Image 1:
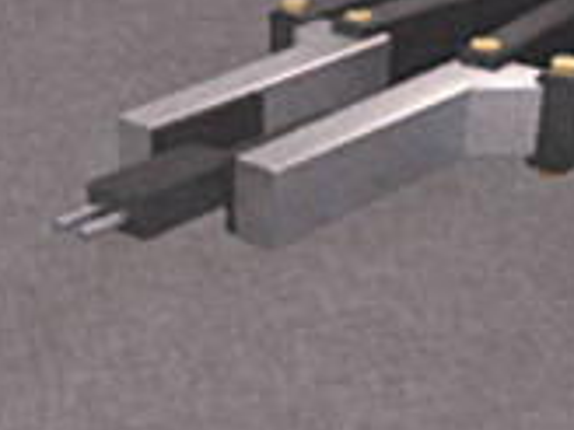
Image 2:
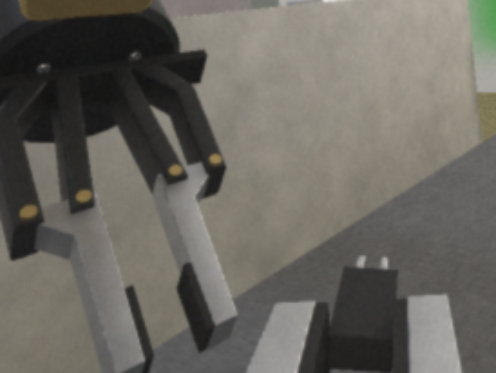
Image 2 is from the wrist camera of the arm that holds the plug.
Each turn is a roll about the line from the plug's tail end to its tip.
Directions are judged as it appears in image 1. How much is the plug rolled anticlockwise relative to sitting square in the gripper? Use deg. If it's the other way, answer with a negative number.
+5.7
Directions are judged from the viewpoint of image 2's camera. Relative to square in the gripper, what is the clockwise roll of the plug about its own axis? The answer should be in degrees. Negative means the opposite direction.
+5.7
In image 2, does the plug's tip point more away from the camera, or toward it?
Away
